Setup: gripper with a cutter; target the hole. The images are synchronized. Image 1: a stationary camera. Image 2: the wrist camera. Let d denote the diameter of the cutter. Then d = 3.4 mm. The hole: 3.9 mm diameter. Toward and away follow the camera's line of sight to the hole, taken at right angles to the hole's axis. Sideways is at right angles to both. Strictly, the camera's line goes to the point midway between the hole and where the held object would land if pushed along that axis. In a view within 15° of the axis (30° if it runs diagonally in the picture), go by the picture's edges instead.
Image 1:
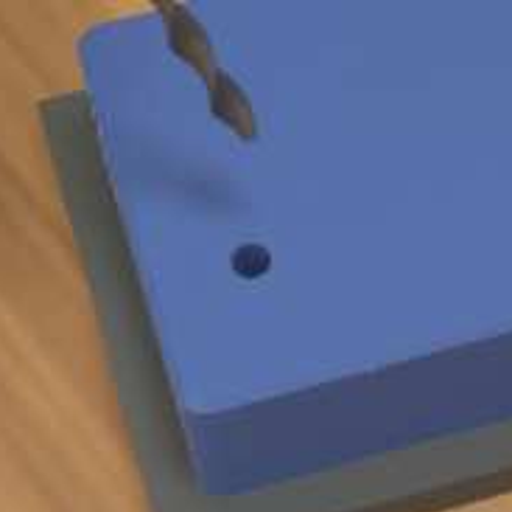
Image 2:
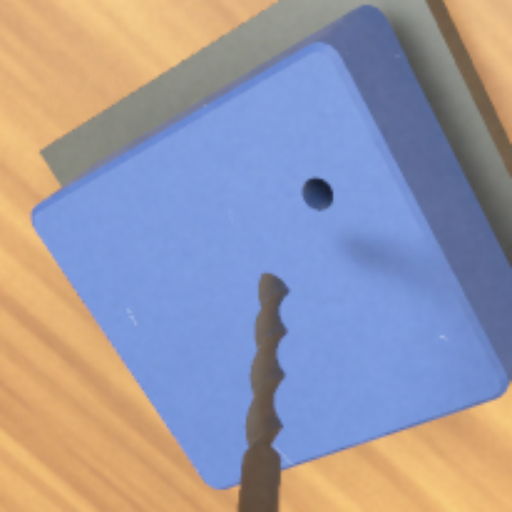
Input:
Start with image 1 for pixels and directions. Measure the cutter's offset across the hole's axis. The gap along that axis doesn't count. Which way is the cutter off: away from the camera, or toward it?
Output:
away
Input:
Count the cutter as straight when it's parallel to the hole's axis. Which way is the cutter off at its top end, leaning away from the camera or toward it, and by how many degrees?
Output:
Away from the camera, 10°
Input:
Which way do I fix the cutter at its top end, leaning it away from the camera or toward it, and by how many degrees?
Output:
Toward the camera, 10°
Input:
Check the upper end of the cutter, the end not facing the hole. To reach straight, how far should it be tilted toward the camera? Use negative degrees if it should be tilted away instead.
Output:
10°
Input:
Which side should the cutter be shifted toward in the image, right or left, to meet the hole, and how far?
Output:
Left, 2 mm
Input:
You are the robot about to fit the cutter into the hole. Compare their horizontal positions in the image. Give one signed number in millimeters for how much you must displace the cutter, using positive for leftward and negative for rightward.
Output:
+2 mm
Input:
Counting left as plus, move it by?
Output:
2 mm
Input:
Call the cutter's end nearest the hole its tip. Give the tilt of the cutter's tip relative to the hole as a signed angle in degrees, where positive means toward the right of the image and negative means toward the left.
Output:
+18°
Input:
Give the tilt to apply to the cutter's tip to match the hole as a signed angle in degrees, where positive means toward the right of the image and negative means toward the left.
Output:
-18°
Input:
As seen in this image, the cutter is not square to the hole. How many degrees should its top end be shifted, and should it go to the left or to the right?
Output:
18 degrees, to the right
